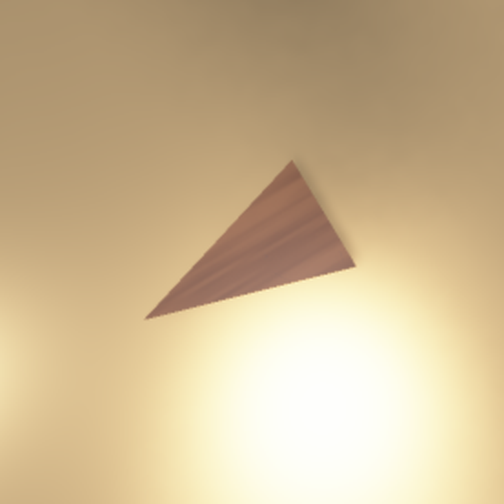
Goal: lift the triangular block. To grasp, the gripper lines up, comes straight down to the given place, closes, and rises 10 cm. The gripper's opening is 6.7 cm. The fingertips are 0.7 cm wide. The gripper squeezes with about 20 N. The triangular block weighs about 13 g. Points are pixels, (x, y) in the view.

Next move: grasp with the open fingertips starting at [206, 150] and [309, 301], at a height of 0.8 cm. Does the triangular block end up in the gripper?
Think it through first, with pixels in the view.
Way in: clear.
The fingers overlap it by 0.6 cm from their tips.
Width at the pads: 3.1 cm
Once gripped, the pads press on it about 15° from head-on.
Weight: about 13 g
Center of mass: [267, 248], 0.2 cm horizontally from the middle of where it's gripped
The pads can hold that.
Answer: Yes.
